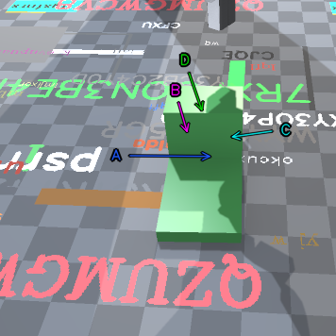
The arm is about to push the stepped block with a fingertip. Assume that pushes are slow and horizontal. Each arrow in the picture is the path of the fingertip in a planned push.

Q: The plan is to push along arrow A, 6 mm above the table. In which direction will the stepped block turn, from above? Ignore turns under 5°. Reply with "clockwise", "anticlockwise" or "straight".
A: clockwise
